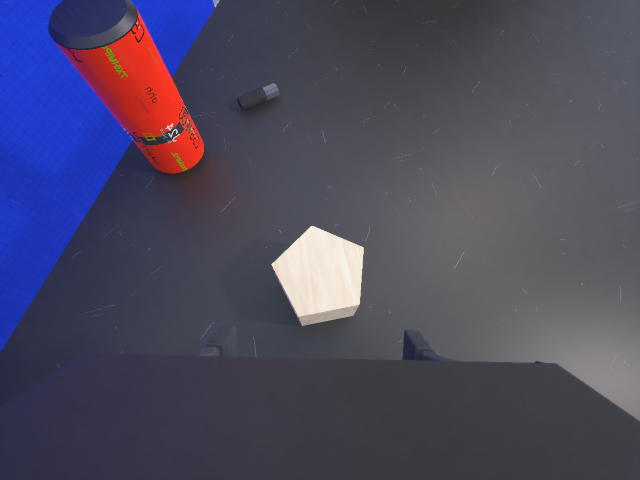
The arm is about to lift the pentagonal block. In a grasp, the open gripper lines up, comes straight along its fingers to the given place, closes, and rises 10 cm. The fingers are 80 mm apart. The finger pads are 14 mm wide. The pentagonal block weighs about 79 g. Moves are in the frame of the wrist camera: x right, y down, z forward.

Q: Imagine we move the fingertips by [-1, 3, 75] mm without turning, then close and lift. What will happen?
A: It's held firmly, and lifts cleanly.

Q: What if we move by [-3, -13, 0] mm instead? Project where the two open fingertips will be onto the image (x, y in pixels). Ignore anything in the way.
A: [229, 315] and [396, 318]

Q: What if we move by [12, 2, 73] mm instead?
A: [280, 312] and [393, 315]
